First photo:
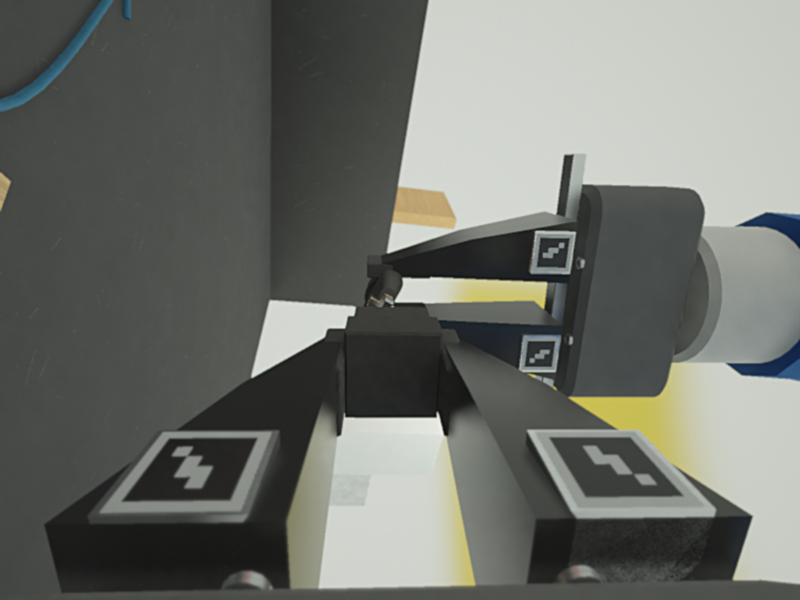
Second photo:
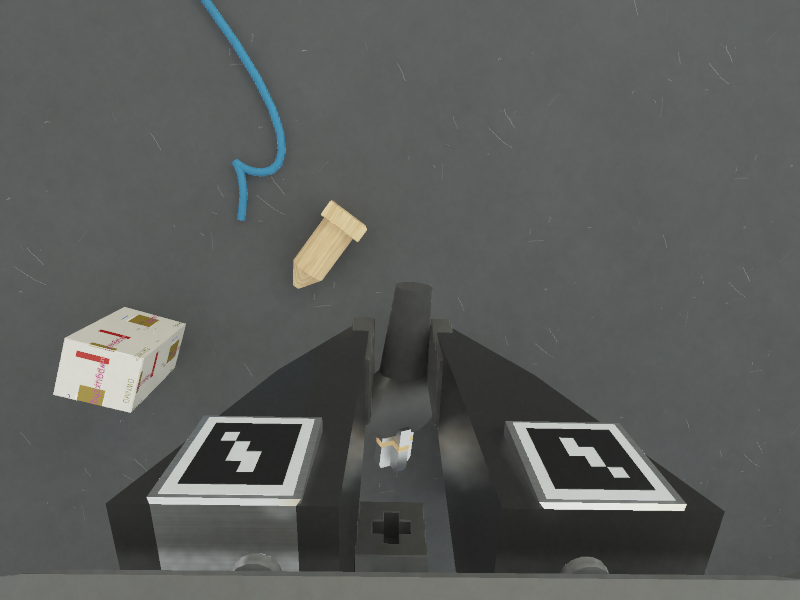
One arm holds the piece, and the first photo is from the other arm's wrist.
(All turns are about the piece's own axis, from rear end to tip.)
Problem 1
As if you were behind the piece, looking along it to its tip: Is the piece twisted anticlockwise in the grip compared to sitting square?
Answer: yes
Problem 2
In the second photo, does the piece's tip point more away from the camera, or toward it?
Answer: away
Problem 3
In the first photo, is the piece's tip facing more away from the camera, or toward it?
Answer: toward
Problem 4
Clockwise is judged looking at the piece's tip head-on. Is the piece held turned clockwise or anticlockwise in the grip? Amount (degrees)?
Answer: clockwise, 28.7°
